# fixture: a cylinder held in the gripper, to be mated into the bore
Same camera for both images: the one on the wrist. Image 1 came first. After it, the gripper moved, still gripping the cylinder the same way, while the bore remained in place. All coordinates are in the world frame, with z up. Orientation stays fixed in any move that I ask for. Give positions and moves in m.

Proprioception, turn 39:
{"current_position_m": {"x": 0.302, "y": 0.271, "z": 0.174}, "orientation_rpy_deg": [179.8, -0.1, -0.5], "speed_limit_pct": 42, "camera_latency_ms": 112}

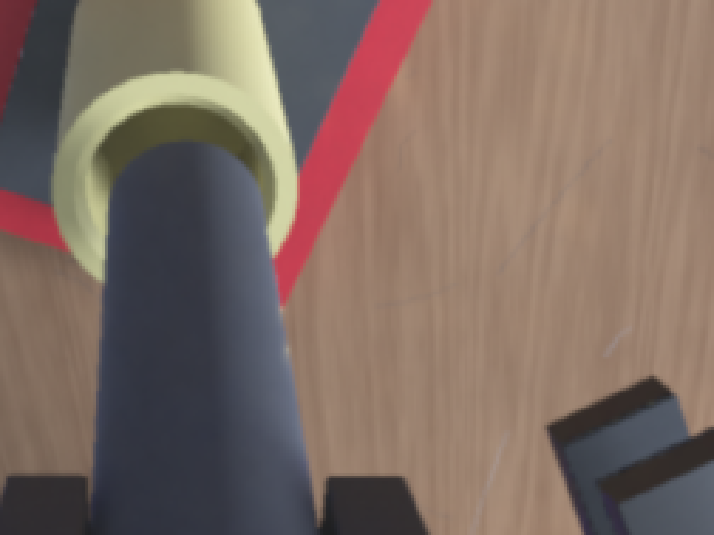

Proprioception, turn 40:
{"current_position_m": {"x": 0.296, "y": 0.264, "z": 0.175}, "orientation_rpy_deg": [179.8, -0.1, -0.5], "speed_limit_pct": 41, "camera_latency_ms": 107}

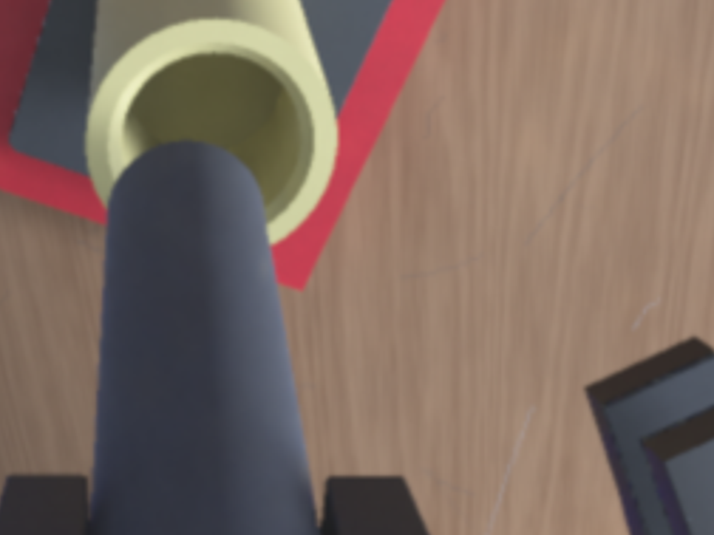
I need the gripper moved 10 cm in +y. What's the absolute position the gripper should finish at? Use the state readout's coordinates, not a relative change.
{"x": 0.296, "y": 0.364, "z": 0.175}
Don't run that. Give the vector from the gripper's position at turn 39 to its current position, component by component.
{"x": -0.006, "y": -0.007, "z": 0.001}
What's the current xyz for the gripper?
{"x": 0.296, "y": 0.264, "z": 0.175}
